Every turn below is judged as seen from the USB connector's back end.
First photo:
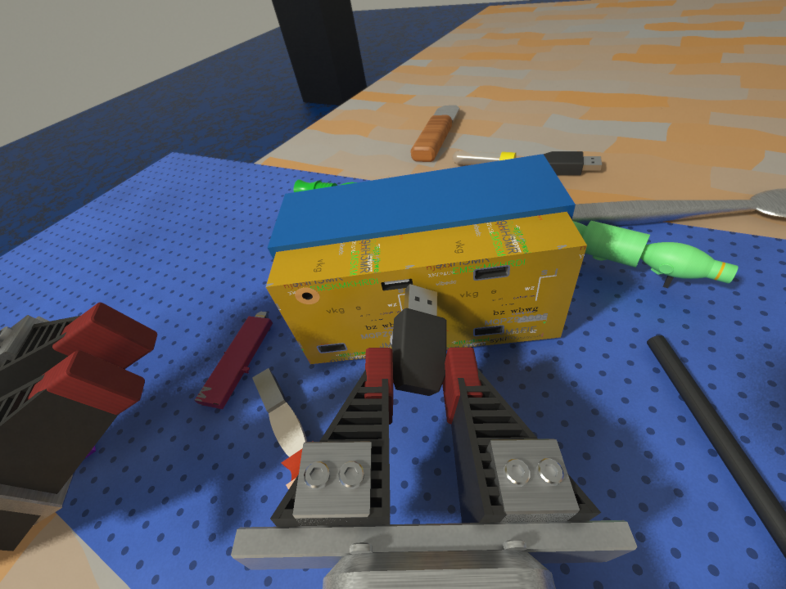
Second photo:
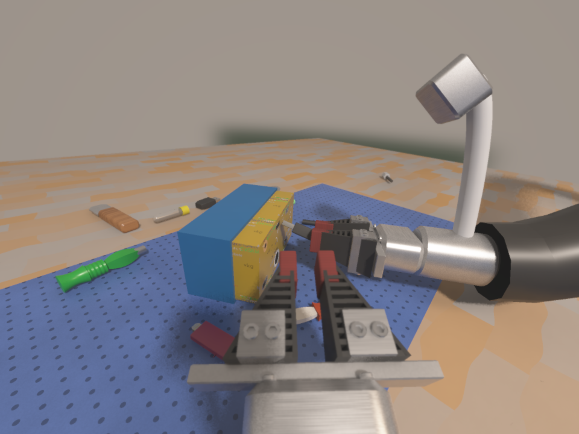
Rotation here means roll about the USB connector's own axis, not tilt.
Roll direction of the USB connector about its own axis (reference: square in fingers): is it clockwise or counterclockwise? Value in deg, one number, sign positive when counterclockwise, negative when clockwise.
-22
